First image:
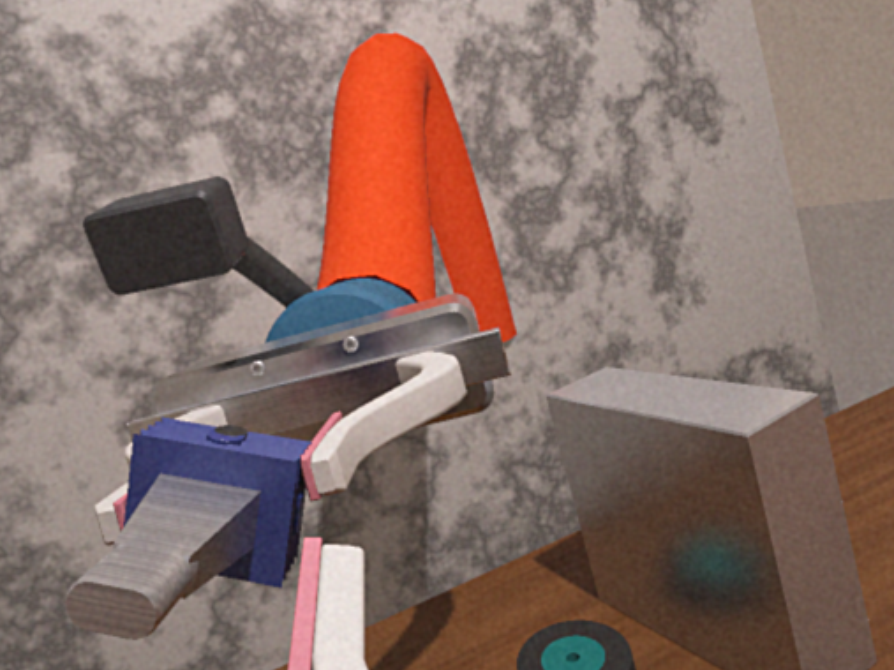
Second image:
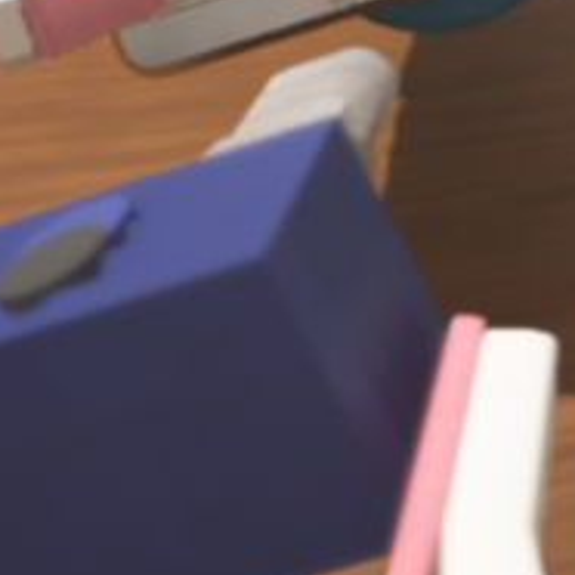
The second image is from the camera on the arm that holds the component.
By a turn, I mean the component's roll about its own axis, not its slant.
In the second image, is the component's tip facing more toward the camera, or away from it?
away
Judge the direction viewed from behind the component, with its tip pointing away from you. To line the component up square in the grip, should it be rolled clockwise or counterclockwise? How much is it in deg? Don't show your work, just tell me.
clockwise, 23°
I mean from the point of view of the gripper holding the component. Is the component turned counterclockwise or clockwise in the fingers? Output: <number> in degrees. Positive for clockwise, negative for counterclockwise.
-23
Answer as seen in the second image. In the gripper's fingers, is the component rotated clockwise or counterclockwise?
counterclockwise
